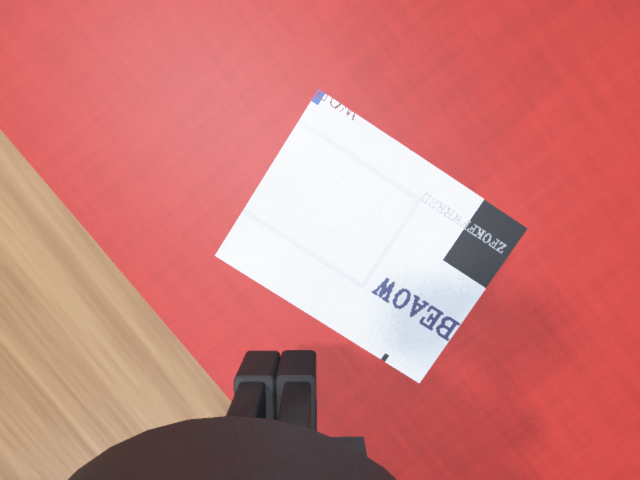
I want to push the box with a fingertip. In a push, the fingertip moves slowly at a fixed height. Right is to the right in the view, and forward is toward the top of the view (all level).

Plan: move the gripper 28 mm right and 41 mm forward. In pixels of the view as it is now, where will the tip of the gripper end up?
[375, 260]

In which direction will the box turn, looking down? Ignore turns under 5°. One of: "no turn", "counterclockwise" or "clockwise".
counterclockwise

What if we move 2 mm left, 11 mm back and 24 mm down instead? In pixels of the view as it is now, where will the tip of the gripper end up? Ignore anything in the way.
[281, 389]
